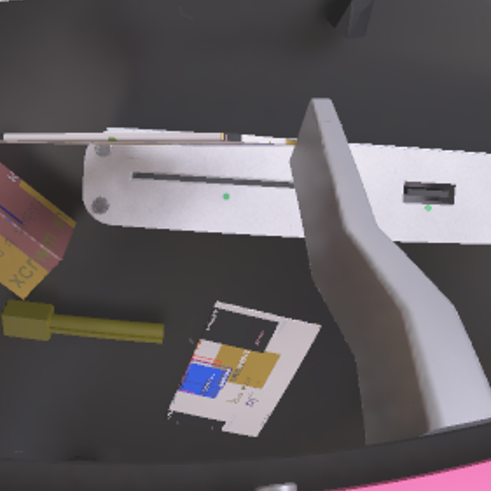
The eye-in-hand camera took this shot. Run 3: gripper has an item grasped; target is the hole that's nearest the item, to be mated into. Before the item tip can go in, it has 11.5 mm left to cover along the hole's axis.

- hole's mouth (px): (227, 181)
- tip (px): (218, 144)
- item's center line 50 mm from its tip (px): (139, 141)
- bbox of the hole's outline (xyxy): [134, 172, 318, 190]
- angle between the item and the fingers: 56°
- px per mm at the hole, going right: 3.5
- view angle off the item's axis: 17°
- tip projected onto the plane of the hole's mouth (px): (216, 143)

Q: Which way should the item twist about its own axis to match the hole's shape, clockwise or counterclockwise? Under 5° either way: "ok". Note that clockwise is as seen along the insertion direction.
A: ok

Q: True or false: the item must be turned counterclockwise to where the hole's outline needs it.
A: False

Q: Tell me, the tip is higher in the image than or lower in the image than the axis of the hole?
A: higher

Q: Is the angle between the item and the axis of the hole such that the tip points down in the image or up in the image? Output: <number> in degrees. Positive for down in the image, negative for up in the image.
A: 2

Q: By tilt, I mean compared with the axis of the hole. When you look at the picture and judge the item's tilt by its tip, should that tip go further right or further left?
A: The tip should go further left.

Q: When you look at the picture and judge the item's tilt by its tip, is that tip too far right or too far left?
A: The tip is too far right.

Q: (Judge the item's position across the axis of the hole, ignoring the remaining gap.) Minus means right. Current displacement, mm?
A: 3 mm

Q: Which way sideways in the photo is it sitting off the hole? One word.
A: left
